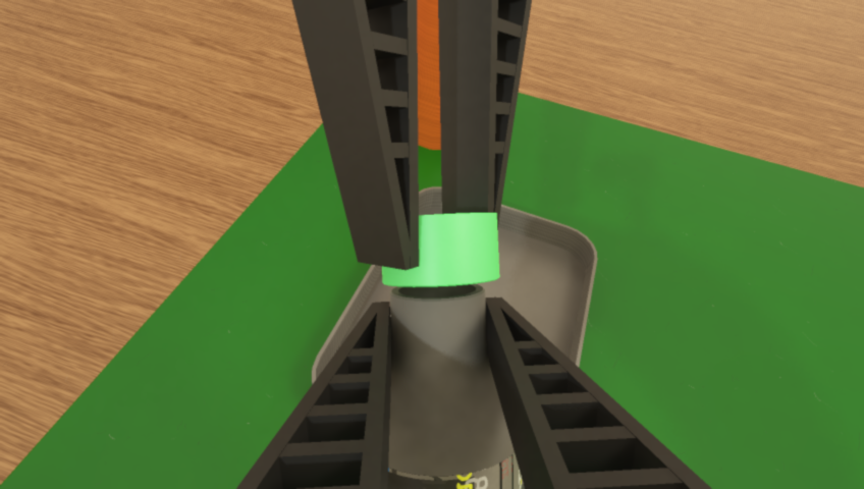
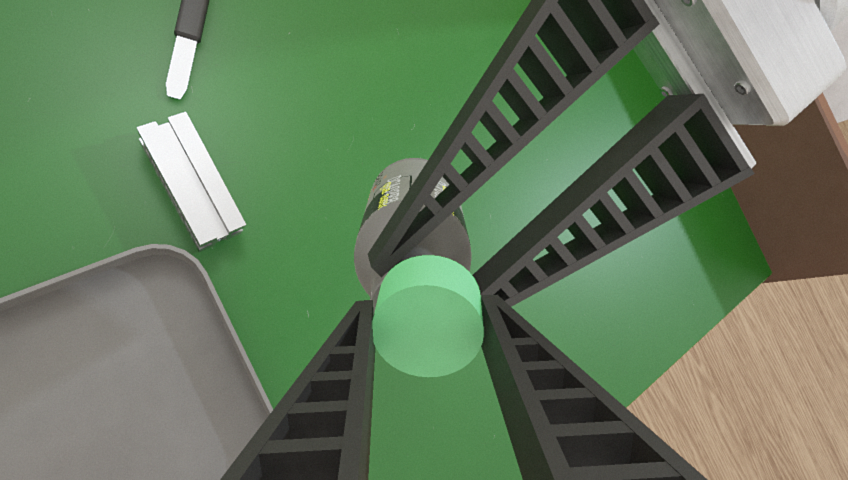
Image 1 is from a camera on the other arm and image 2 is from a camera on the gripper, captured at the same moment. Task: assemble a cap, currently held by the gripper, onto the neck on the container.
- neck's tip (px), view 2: [411, 309]
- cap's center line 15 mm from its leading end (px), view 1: [438, 226]
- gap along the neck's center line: 4.1 mm
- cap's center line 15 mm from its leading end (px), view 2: [427, 327]
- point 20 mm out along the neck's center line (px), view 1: [435, 221]
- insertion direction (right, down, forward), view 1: [0.03, 0.99, 0.11]
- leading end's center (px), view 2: [429, 299]

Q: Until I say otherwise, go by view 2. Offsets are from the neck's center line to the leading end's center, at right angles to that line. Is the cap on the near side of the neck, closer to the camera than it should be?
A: Yes

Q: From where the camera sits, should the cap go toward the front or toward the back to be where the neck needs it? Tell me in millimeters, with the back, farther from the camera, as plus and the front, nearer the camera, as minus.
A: +6.0 mm

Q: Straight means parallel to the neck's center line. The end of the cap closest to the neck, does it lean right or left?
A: It leans right.

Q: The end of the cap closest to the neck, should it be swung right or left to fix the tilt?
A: It should be swung left.
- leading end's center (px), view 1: [441, 280]
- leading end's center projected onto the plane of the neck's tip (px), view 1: [441, 294]
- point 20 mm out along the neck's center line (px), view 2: [410, 344]
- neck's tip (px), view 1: [437, 289]
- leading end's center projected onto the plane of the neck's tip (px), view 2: [429, 293]
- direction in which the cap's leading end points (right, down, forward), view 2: [0.05, -0.44, 0.90]

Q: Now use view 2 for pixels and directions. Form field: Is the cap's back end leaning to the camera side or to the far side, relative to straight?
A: The back end leans 3.8° to the far side.
